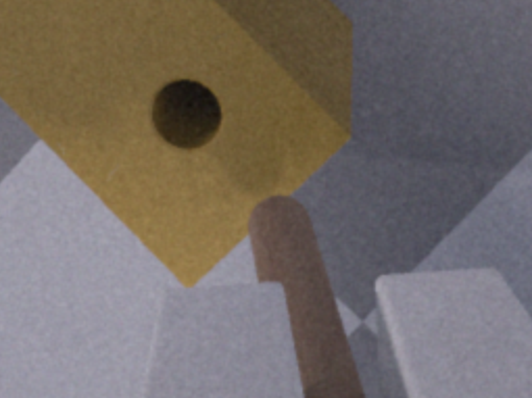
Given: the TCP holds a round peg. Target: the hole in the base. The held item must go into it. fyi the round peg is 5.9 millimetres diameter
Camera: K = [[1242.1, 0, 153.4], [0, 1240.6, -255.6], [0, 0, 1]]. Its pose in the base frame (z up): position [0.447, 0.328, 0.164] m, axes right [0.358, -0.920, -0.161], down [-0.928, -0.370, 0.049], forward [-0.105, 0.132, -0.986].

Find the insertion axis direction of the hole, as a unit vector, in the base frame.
[0.00, 0.00, -1.00]

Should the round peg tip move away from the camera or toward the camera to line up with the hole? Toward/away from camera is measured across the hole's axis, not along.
Toward

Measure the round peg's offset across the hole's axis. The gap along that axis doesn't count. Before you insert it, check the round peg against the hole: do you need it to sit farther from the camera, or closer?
Closer

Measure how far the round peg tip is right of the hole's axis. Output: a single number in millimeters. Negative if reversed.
11.3

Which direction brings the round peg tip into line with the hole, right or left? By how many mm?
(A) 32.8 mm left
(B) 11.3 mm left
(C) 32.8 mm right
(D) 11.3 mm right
B

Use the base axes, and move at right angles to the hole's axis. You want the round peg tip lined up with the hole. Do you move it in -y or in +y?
+y

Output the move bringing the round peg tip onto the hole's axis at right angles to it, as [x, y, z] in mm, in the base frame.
[3.3, 11.8, 0.0]

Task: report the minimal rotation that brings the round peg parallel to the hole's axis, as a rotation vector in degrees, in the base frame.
[-9, -4, 0]

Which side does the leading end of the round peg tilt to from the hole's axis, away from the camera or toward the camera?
Away

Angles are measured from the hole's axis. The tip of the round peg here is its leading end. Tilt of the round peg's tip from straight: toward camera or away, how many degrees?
Away, 3°
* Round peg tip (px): [279, 226]
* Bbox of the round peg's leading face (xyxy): [248, 195, 310, 257]
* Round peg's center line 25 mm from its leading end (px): [316, 373]
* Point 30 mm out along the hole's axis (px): [133, 249]
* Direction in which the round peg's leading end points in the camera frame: [-0.01, -0.05, 1.00]
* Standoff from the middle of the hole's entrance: 7.4 mm
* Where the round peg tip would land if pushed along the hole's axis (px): [284, 194]
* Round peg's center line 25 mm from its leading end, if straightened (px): [258, 372]
